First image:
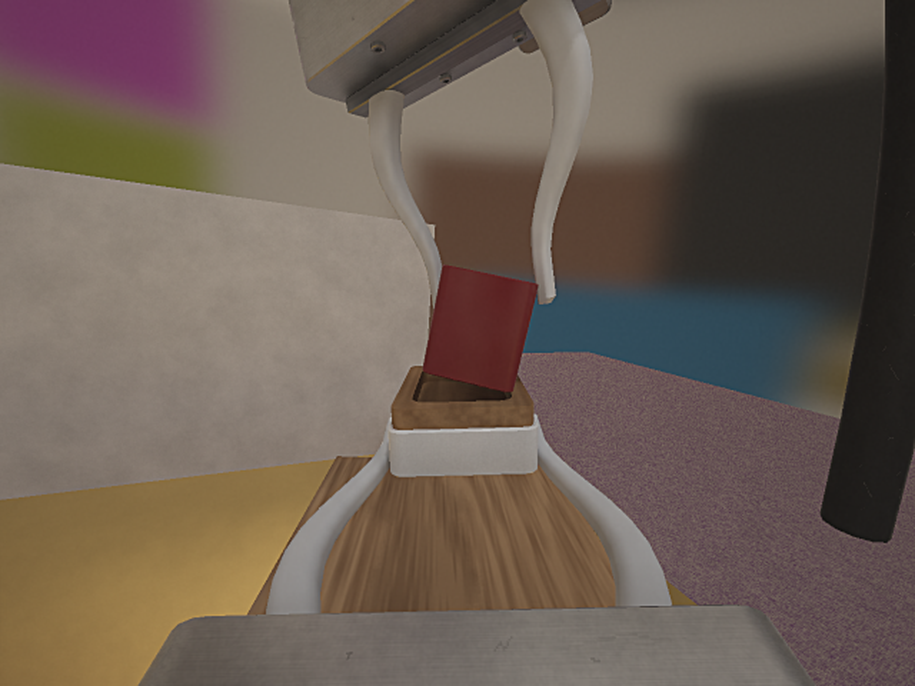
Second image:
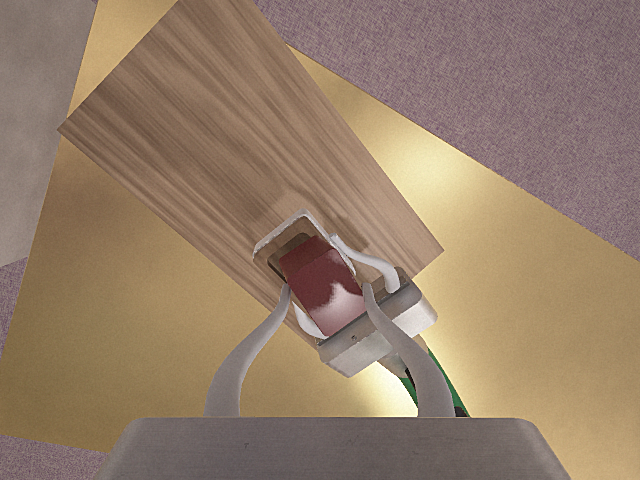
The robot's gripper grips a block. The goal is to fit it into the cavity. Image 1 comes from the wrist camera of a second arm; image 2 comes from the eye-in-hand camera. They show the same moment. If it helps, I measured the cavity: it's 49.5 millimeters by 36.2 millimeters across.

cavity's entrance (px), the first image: x=461, y=381
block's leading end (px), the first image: x=473, y=369
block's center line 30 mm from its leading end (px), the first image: x=489, y=295
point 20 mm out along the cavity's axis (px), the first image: x=460, y=333
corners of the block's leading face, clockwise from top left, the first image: x=421, y=372, x=444, y=350, x=513, y=366, x=511, y=394
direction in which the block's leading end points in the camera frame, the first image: [-0.20, 0.96, 0.17]
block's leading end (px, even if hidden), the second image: x=314, y=272
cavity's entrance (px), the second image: x=306, y=269
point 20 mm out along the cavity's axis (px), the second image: x=307, y=283
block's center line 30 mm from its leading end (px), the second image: x=326, y=289
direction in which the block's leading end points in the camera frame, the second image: [-0.26, -0.21, 0.94]
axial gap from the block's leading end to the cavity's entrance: 6 mm
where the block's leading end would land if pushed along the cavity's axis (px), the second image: x=313, y=268
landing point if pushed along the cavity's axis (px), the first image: x=473, y=383

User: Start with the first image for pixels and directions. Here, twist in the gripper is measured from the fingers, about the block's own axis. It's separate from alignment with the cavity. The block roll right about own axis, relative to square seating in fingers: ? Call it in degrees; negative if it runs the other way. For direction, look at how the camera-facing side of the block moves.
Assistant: +30

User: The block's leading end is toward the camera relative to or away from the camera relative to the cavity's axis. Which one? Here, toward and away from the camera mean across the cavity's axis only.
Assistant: toward

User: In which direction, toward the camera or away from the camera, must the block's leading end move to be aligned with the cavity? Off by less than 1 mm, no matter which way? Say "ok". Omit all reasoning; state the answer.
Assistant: away

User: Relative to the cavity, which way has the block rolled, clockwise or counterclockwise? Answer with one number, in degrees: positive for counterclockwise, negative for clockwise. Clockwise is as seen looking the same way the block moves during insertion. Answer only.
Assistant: -9

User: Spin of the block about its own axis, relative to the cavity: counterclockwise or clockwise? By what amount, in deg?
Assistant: clockwise, 9°

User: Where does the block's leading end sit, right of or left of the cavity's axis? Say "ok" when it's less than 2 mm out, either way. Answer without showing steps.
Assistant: right

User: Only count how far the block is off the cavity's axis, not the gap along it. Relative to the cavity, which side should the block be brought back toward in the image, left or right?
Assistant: Left

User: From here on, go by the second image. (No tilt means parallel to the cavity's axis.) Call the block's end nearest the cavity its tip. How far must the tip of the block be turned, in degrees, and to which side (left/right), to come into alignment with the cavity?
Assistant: 11 degrees, right
